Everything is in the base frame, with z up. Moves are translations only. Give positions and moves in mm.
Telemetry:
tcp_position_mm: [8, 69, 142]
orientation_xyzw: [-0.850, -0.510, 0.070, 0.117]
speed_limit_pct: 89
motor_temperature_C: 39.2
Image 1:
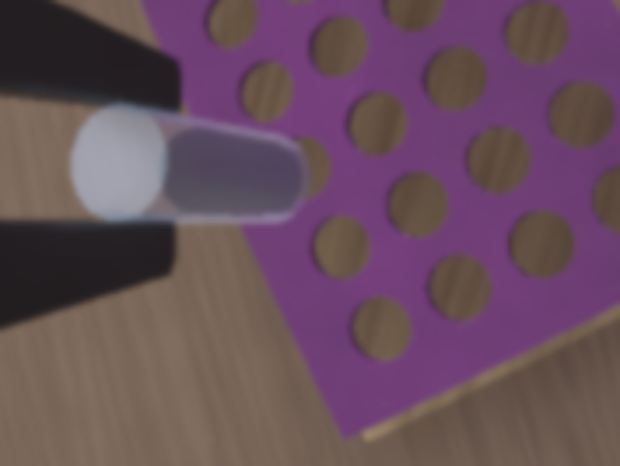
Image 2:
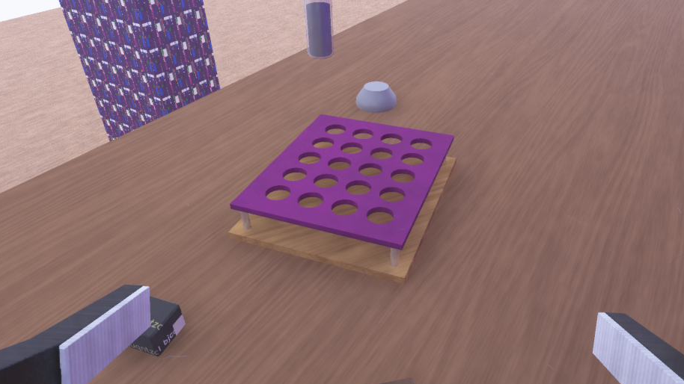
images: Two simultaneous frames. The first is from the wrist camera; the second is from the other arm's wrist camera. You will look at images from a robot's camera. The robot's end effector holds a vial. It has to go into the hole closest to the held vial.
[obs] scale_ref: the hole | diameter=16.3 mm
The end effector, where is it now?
[8, 69, 142]
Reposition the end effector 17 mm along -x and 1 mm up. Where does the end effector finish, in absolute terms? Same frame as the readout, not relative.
[-9, 69, 143]
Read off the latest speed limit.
89%
